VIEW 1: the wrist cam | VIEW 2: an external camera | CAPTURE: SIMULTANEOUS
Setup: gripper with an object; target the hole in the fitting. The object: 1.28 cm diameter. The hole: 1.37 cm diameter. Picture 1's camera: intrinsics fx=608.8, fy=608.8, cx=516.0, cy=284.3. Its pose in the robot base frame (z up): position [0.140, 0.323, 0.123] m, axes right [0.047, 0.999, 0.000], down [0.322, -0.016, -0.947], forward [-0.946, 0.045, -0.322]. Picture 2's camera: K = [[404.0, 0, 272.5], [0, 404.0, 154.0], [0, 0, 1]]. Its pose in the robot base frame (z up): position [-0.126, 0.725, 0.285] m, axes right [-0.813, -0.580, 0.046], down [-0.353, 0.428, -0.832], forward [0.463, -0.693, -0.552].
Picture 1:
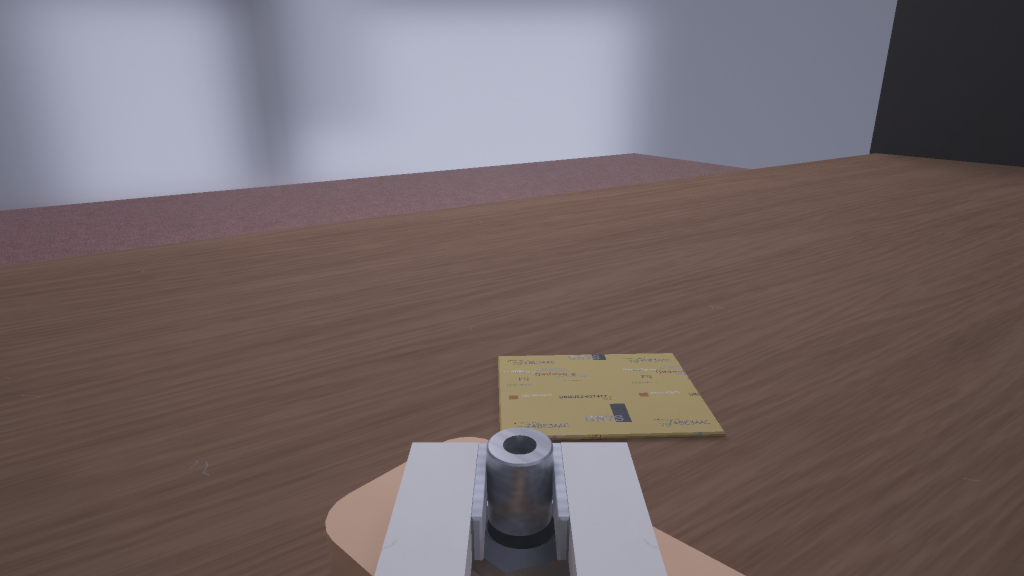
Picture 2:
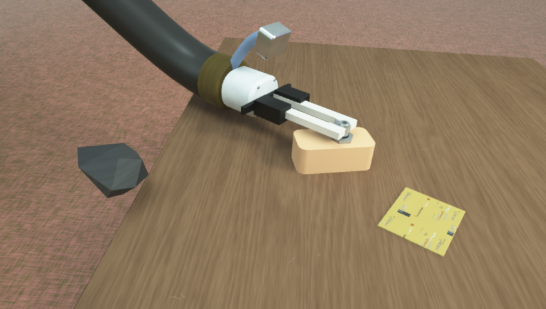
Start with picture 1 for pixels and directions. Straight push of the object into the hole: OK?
Yes. It's lined up and straight, so push it straight in.
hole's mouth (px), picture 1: [521, 519]
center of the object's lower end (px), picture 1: [519, 513]
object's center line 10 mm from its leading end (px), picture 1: [519, 470]
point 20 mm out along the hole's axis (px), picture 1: [521, 432]
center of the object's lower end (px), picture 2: [342, 134]
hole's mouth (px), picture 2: [342, 135]
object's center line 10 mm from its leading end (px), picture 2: [343, 126]
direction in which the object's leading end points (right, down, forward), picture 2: [-0.04, 0.83, 0.55]
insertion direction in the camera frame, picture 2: [-0.05, 0.83, 0.55]
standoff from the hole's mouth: 1 mm
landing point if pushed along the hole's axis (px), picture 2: [342, 135]
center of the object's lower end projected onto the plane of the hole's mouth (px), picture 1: [519, 519]
